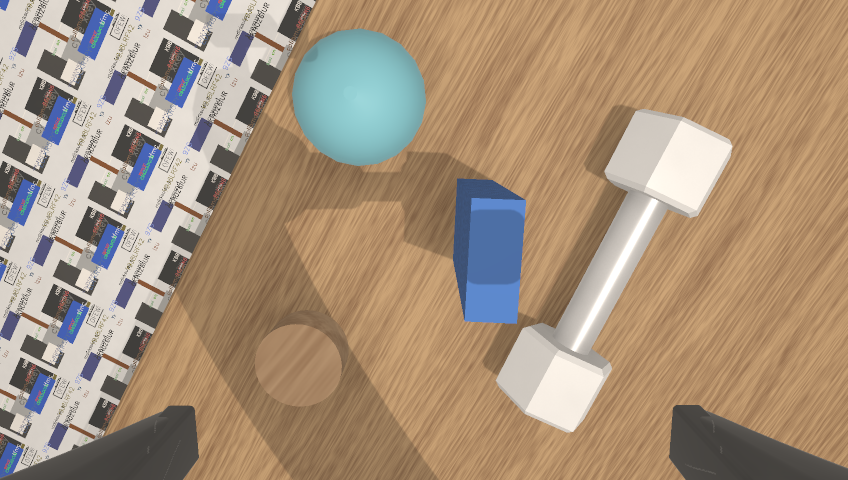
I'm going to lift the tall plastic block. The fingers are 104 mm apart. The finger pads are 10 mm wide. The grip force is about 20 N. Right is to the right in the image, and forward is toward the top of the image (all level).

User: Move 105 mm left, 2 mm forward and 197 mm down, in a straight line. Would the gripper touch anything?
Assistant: No

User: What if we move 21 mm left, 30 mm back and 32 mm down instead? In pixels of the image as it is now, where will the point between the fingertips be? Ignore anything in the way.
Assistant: (358, 470)

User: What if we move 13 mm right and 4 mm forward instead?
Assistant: (494, 416)
